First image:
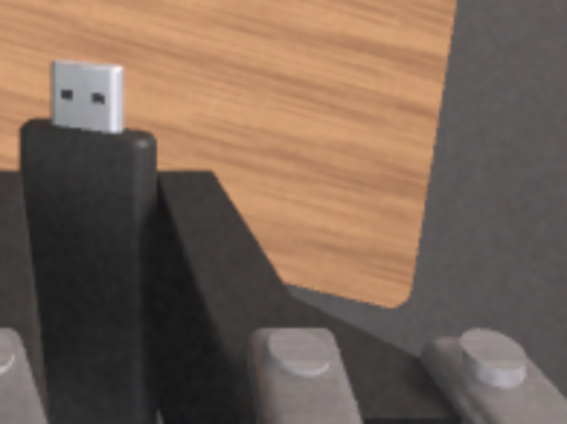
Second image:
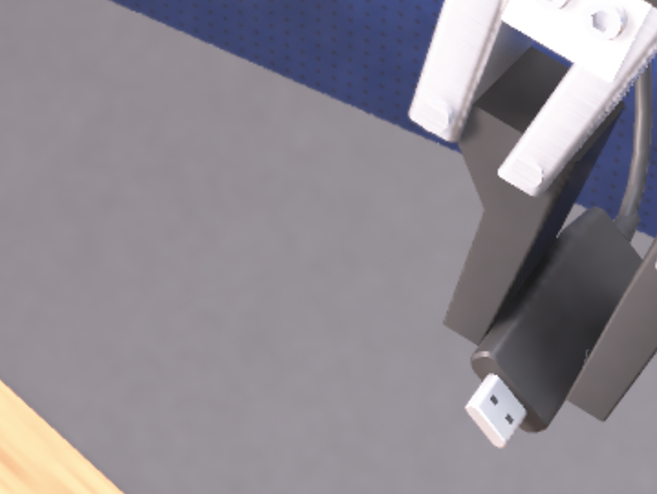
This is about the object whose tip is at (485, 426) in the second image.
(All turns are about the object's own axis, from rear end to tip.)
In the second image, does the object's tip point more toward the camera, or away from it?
Toward
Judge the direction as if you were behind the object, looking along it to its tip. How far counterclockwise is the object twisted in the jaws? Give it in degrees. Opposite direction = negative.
+30
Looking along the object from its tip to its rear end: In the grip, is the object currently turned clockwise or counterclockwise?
Clockwise
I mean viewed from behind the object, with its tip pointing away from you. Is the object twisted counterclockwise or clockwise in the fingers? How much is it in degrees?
Counterclockwise, 30°
